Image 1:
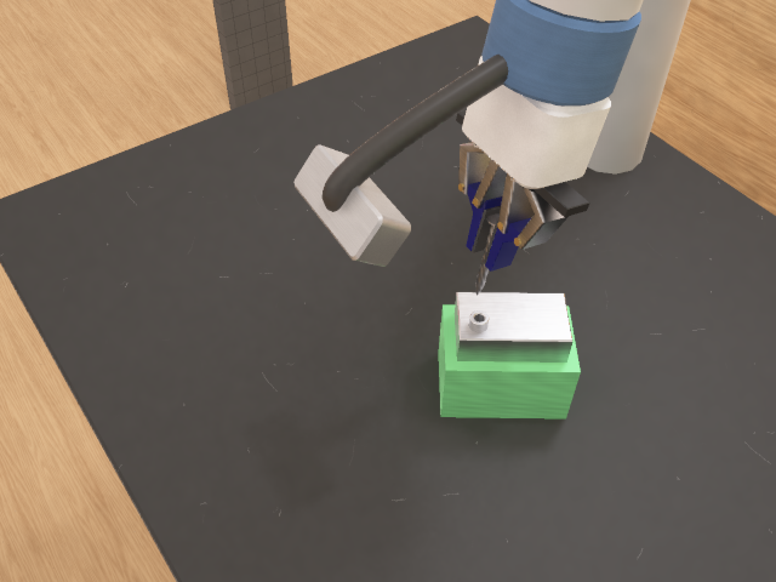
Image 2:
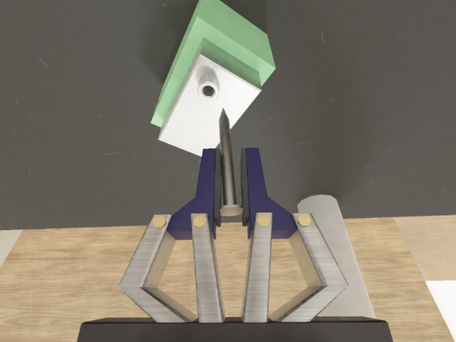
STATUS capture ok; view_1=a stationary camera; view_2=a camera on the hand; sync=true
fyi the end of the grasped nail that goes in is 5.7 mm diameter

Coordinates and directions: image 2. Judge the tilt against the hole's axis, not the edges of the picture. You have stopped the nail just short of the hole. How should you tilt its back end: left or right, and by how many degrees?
Left, 5°
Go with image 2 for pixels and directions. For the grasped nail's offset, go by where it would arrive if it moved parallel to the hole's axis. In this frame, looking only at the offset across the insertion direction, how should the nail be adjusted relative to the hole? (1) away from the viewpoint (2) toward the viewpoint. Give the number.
2
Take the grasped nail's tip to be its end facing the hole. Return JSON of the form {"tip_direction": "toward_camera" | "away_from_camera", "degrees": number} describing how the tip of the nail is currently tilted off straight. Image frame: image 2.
{"tip_direction": "toward_camera", "degrees": 11}
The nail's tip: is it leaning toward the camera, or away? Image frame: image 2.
toward
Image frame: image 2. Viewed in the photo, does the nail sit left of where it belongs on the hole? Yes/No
No
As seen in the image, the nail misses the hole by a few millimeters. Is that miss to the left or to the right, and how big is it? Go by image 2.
To the right, 8.6 mm
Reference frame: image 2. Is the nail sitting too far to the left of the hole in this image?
No
